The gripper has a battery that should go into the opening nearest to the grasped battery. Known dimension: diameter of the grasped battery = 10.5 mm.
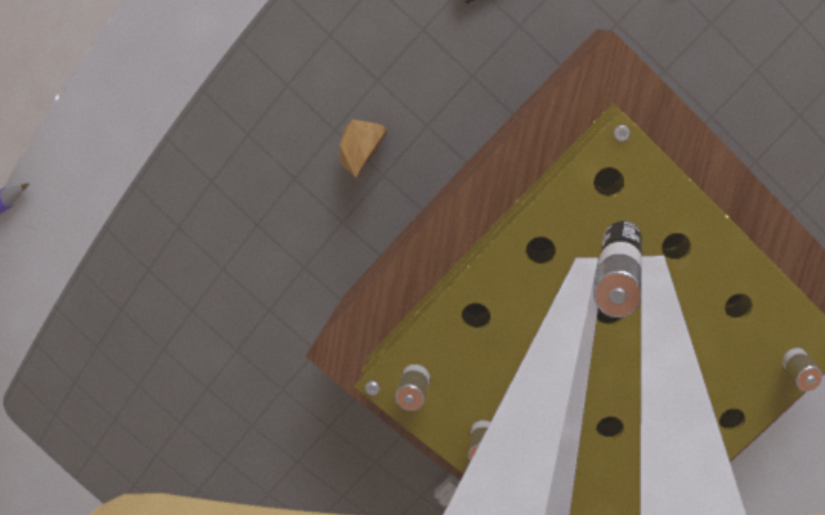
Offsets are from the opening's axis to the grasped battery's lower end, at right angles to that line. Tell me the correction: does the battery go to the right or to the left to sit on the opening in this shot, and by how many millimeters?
To the right, 3.3 millimeters
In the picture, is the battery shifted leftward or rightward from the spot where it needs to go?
It's shifted leftward.
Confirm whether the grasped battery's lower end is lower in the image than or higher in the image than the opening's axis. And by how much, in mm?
lower, 0.8 mm
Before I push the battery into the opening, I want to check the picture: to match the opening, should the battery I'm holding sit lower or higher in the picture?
higher
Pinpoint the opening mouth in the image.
[609, 182]
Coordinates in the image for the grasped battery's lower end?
[622, 239]
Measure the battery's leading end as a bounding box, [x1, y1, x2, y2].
[604, 221, 641, 257]
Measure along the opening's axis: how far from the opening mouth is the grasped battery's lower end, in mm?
Hard to tell from nearly end-on: probably 55 to 84 mm. A look from the side would settle it.
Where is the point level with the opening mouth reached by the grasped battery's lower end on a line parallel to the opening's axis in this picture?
[599, 184]
